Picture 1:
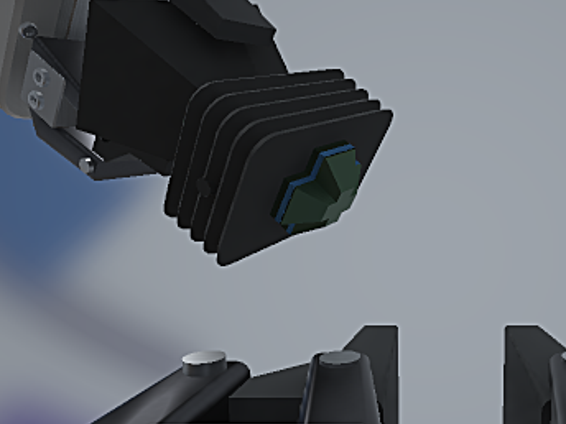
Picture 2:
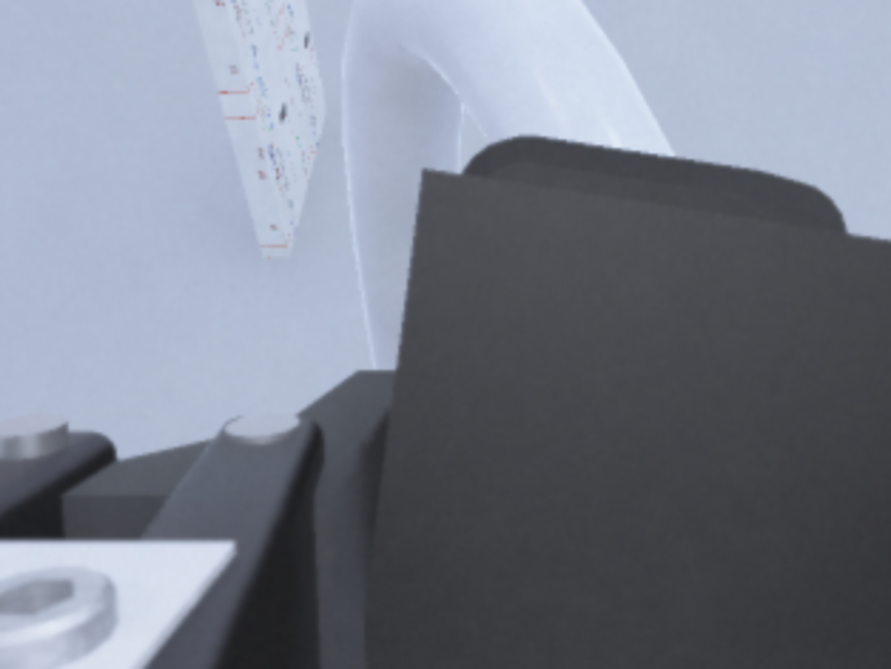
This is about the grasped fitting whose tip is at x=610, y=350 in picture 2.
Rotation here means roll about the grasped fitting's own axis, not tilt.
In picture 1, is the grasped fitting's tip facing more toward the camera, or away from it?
toward

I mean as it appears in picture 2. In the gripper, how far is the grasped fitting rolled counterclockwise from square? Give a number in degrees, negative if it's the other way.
-8.8

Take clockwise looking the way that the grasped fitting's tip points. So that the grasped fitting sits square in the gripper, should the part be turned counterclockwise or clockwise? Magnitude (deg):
counterclockwise, 8.8 degrees
